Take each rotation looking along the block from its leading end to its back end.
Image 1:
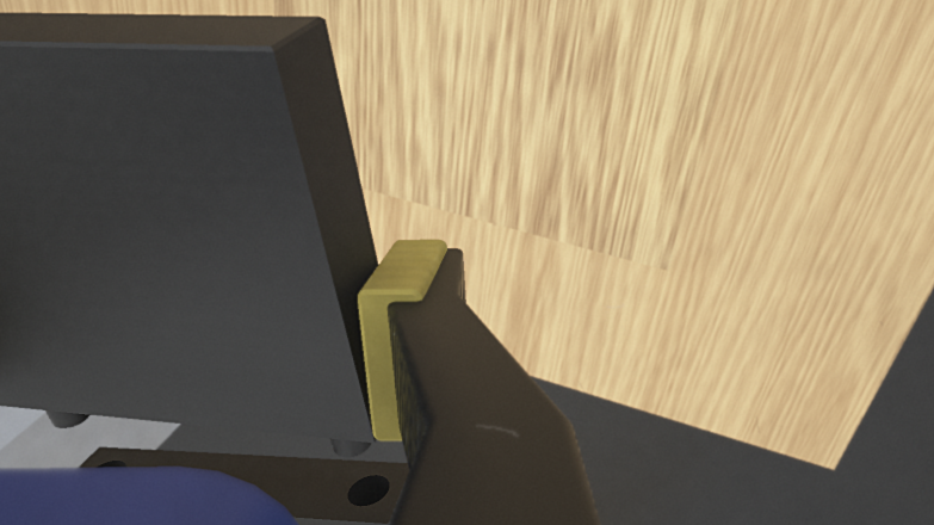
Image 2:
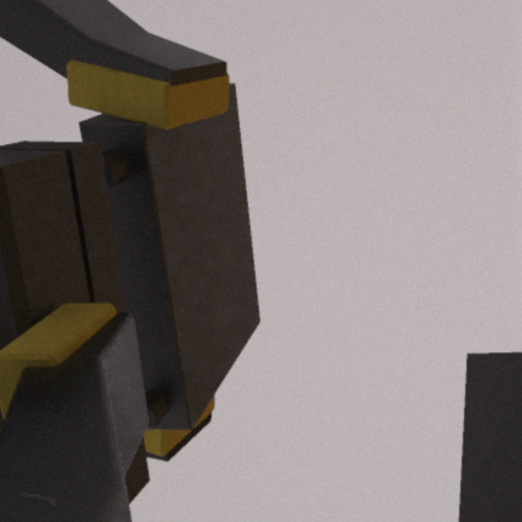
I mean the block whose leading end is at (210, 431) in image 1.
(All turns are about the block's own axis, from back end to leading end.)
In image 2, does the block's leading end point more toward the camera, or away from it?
toward

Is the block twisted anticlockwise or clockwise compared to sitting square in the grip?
anticlockwise
